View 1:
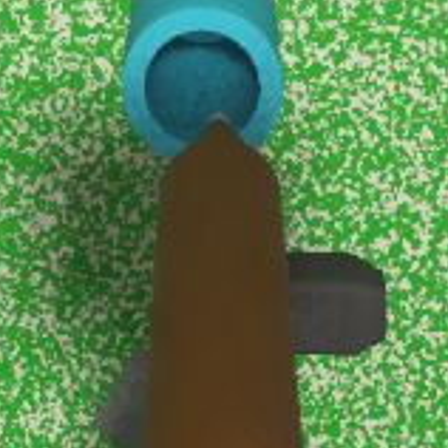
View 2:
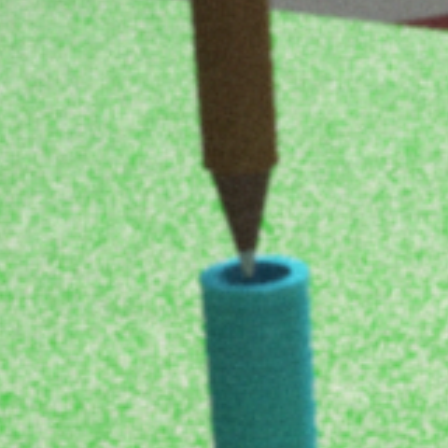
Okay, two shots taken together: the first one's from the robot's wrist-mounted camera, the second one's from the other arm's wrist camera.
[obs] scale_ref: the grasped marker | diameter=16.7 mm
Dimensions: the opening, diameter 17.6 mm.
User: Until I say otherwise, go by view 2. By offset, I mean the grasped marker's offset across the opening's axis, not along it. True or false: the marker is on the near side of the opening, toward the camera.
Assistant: True
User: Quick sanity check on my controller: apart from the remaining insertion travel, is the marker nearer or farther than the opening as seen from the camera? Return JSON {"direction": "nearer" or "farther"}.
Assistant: {"direction": "nearer"}
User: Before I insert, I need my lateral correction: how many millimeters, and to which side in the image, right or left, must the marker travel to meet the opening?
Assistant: 1 mm, right
